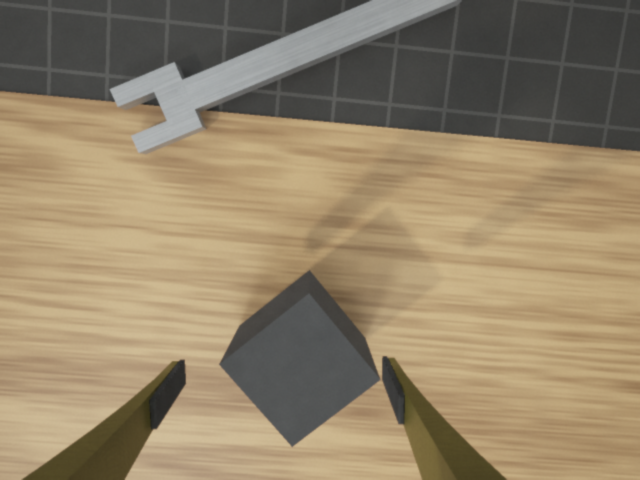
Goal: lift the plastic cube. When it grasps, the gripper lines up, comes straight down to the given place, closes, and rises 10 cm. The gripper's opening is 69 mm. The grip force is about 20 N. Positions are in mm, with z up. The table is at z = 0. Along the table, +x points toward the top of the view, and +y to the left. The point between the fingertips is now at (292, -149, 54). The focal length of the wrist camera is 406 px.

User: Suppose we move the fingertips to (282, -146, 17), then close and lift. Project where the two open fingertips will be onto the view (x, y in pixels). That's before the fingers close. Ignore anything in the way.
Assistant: (206, 354) and (360, 352)

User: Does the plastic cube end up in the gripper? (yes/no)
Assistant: no
